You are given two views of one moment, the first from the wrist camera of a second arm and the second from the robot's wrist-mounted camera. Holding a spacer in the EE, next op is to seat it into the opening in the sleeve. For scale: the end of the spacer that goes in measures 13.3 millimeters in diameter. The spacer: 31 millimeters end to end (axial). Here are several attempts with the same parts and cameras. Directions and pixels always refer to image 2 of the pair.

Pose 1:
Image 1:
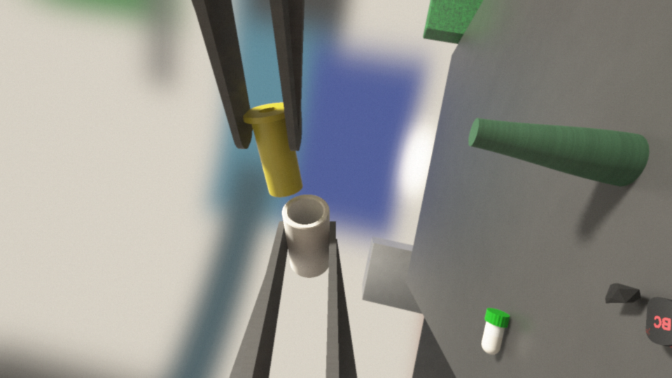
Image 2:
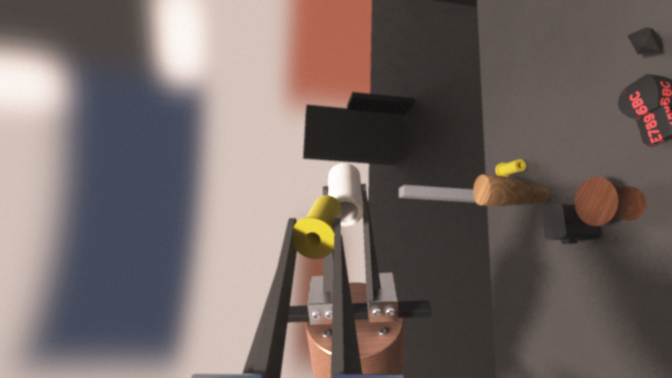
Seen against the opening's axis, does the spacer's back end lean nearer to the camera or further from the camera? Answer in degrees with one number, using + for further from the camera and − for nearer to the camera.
-14.8

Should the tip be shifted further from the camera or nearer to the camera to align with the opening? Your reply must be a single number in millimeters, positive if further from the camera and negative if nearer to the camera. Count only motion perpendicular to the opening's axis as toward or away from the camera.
6
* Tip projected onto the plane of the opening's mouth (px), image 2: (328, 202)
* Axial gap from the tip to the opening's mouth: 5 mm

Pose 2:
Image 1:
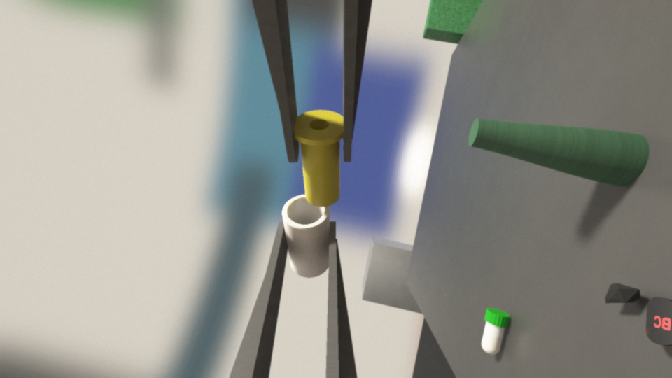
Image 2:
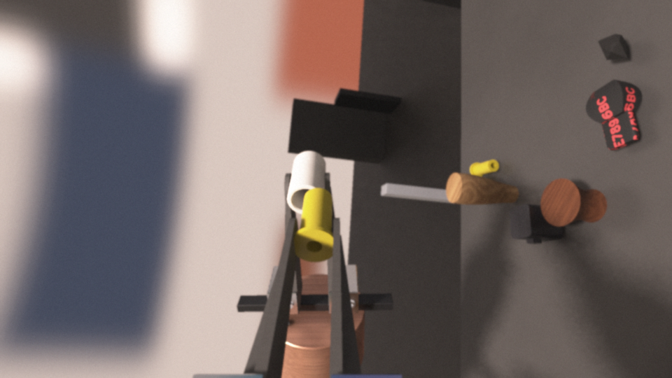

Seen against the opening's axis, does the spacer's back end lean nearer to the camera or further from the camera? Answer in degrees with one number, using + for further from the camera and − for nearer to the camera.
-0.5

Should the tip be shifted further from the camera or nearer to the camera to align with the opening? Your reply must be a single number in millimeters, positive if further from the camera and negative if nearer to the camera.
5
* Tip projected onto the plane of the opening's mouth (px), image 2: (318, 193)
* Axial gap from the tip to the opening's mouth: 5 mm

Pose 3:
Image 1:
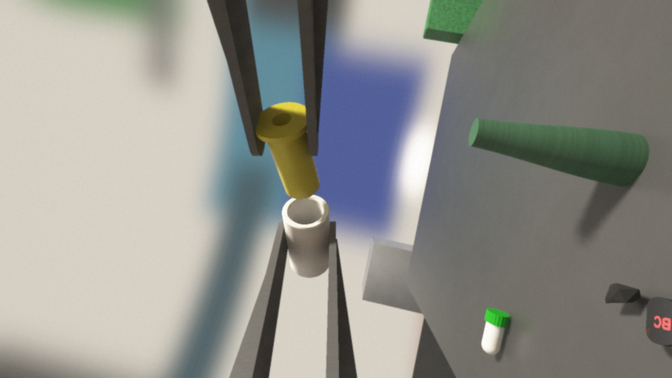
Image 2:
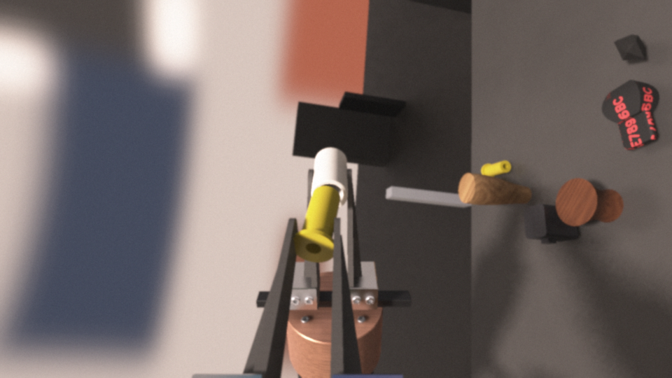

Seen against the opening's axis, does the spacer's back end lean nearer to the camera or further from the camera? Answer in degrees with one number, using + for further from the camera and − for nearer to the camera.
5.8

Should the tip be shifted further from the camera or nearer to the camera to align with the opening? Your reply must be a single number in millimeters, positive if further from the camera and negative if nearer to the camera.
5
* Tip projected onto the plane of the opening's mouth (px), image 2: (327, 187)
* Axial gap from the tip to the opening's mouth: 8 mm

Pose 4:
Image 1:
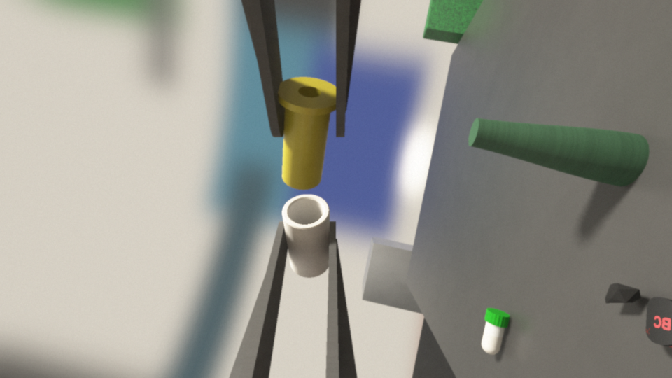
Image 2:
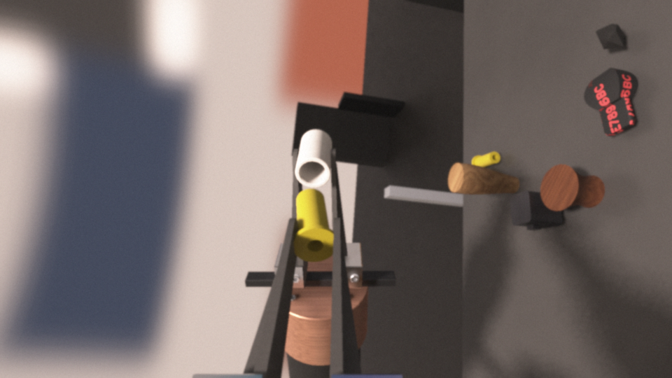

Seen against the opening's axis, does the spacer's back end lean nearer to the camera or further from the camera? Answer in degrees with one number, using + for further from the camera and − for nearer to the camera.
-2.2

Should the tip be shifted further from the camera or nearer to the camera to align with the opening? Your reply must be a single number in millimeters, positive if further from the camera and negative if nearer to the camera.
-3
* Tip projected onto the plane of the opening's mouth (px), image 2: (313, 177)
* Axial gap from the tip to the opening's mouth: 20 mm
